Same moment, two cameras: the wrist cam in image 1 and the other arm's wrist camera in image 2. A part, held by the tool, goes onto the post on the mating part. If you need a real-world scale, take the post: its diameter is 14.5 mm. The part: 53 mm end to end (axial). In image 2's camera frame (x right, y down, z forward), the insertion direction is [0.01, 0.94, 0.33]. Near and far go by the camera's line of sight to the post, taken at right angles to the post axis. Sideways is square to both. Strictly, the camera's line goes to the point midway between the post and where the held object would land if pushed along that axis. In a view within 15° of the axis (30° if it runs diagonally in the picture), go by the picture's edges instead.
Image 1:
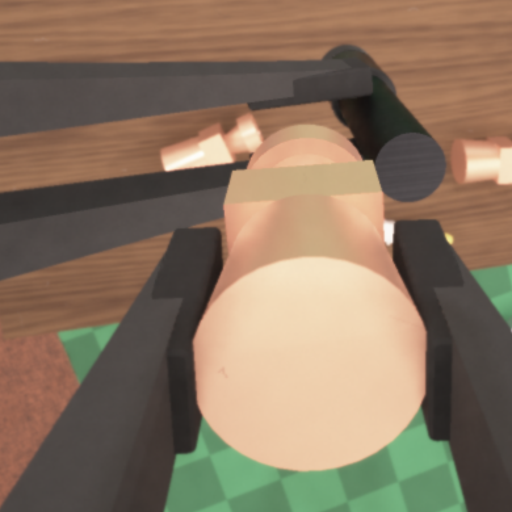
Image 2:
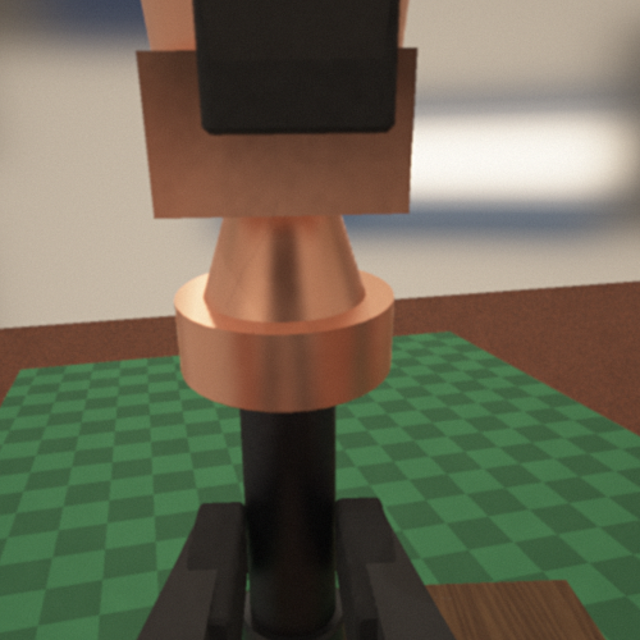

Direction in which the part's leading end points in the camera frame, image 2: [0.01, 0.91, 0.40]
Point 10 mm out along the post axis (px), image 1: [424, 188]
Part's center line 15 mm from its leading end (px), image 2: [282, 230]
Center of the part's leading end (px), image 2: [286, 362]
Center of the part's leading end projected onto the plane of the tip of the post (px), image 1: [305, 179]
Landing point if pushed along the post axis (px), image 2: [286, 371]
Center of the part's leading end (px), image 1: [306, 181]
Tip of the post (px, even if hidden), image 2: [285, 318]
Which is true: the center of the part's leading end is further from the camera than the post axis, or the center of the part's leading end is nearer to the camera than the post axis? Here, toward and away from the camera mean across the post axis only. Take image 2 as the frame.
Nearer
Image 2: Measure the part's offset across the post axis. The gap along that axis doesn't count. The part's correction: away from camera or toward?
Away from the camera.
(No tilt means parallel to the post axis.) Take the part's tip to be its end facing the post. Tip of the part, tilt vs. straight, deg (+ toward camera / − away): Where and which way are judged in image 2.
-5°
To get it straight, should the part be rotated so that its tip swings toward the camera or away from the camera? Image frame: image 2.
Toward the camera
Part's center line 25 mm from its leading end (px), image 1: [308, 245]
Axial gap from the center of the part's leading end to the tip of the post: 1.1 mm
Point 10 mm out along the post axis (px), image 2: [283, 249]
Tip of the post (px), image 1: [410, 168]
